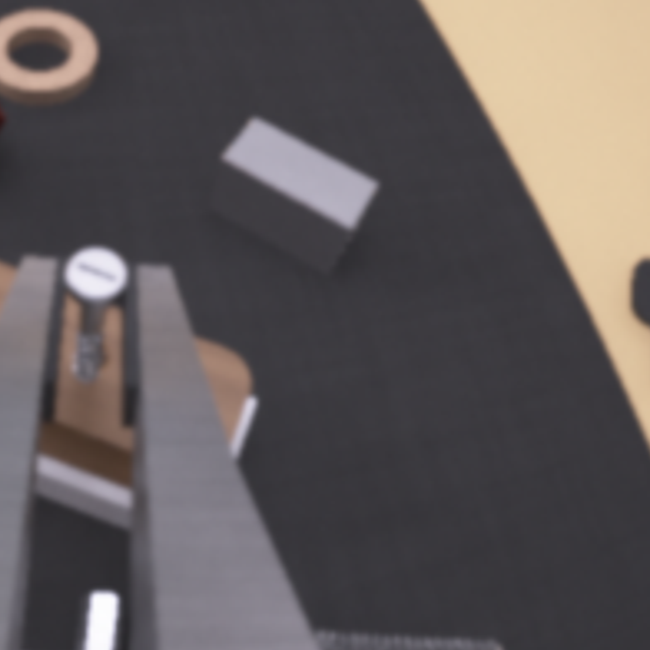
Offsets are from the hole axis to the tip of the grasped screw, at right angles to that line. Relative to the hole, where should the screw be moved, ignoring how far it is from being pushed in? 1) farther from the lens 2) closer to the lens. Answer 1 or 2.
1
